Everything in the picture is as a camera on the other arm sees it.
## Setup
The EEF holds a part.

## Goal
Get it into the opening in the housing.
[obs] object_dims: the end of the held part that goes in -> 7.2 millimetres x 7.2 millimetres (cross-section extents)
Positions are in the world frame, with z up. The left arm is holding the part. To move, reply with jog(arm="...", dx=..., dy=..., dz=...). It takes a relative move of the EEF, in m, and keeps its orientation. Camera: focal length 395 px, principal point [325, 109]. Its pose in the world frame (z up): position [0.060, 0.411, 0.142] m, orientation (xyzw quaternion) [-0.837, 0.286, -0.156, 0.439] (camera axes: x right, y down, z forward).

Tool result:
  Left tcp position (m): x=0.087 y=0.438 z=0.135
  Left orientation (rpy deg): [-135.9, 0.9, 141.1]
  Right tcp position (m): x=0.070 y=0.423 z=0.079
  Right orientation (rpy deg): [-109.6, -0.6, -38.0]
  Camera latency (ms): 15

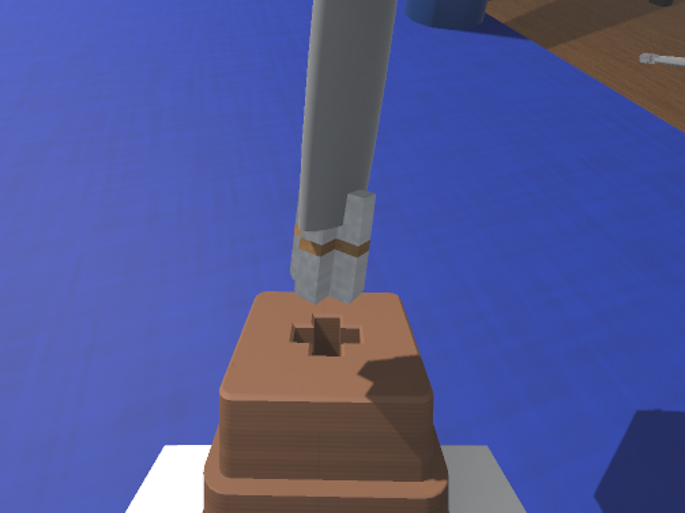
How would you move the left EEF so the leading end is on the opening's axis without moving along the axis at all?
jog(arm="left", dx=0.005, dy=0.006, dz=-0.005)
